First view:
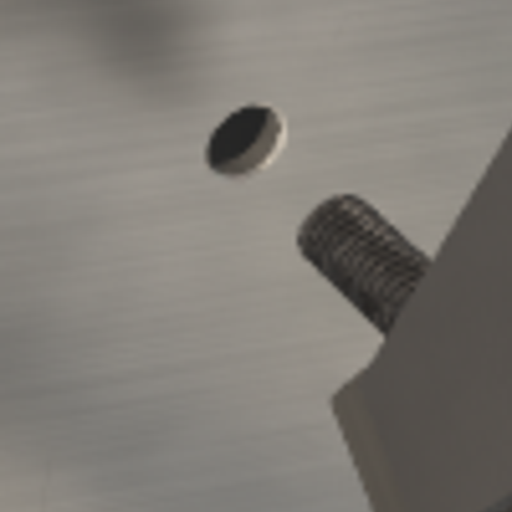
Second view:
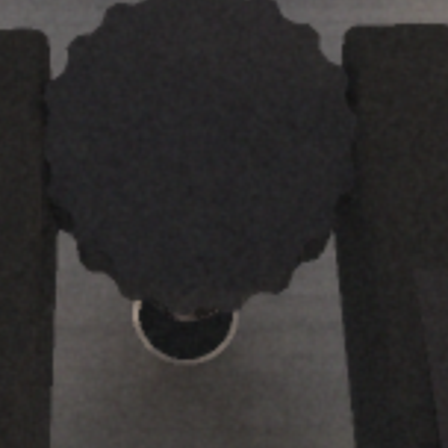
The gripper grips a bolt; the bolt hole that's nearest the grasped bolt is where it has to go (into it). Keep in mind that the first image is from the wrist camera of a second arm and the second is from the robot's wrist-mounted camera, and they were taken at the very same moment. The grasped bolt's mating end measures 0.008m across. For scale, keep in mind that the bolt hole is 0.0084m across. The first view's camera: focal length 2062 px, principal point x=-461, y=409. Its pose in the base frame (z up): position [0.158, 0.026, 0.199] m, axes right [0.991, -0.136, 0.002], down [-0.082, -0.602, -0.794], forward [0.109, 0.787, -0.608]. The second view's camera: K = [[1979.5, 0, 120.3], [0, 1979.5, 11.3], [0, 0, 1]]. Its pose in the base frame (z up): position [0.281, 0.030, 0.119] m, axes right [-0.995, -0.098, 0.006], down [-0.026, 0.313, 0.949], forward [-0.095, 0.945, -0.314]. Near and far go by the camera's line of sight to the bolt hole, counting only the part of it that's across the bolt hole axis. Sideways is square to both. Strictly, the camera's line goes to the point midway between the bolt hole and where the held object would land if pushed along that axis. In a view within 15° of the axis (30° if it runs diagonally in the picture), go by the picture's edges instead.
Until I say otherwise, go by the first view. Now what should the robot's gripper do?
It's lined up and straight, so push it straight in.
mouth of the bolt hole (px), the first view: x=246, y=143
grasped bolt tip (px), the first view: x=331, y=226
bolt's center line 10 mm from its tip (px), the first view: x=389, y=281
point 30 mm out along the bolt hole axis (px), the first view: x=411, y=299
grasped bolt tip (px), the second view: x=187, y=273
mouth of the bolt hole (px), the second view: x=185, y=310
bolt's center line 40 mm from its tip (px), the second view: x=197, y=151
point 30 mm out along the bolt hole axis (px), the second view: x=190, y=241
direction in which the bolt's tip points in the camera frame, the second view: [0.02, 0.31, 0.95]
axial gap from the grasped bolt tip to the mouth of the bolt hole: 16.5 mm
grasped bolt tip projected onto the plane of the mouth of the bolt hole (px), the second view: x=185, y=308
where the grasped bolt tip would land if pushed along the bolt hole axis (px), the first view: x=246, y=145
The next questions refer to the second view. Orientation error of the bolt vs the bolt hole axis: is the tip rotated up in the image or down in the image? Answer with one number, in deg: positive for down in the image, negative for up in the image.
-0.1
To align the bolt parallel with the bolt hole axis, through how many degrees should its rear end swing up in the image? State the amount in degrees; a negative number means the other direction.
0.1
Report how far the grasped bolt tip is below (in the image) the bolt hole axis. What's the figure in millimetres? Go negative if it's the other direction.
-0.2
